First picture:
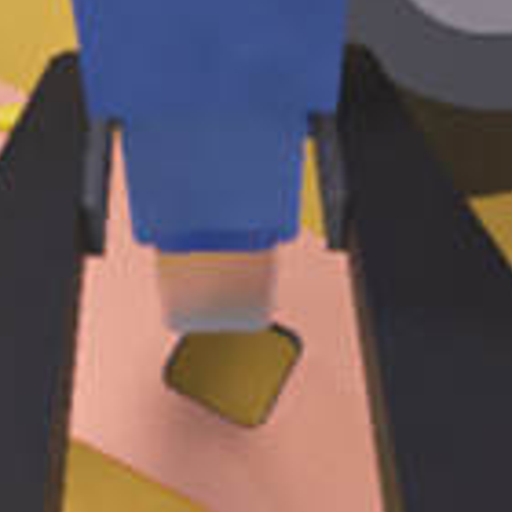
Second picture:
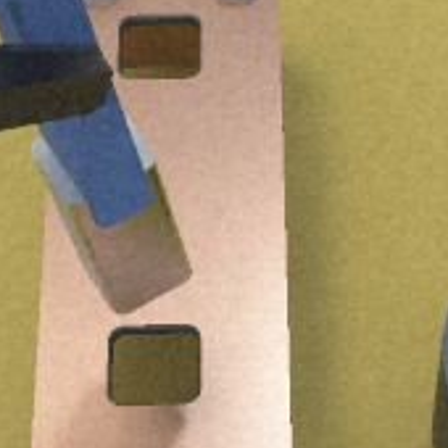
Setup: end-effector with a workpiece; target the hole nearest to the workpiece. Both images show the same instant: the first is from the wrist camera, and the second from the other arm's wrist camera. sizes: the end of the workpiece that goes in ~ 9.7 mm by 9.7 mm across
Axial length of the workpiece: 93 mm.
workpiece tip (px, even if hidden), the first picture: (216, 278)
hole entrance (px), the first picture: (232, 359)
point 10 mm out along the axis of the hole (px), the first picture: (240, 317)
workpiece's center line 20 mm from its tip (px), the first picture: (214, 185)
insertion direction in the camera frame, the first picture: [-0.06, 0.50, 0.86]
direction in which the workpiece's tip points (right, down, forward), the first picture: [0.01, 0.43, 0.90]
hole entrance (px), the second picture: (154, 364)
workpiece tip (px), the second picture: (137, 268)
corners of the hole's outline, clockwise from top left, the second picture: (111, 328), (197, 326), (197, 400), (109, 403)
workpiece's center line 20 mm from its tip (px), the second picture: (89, 145)
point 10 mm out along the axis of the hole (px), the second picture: (143, 317)
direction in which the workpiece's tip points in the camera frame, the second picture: [0.09, 0.43, 0.90]
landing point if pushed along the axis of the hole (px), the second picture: (154, 344)
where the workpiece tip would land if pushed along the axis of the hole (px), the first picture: (207, 347)
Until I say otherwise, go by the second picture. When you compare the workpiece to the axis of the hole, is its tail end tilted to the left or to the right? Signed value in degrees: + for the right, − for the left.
-6
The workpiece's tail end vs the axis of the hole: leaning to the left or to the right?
left
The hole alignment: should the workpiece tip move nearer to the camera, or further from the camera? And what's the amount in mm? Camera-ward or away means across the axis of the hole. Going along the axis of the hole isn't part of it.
3 mm nearer
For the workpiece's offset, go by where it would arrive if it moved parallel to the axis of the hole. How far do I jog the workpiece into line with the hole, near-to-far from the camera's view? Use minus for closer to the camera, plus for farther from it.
-3 mm
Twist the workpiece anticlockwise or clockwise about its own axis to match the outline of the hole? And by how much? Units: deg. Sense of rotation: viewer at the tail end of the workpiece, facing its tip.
29° clockwise
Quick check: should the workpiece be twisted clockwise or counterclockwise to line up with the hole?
clockwise
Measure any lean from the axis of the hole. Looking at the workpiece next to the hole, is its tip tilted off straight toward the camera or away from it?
Its tip is tilted off toward the camera.
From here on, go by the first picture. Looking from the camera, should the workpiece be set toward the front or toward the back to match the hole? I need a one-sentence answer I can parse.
It should be set toward the front.
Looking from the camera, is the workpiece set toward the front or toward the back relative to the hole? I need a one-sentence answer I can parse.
It is set toward the back.
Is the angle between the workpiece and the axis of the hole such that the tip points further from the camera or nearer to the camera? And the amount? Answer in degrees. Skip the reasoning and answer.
5° further
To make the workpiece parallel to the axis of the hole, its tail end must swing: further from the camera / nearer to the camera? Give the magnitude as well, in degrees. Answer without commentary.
5° further
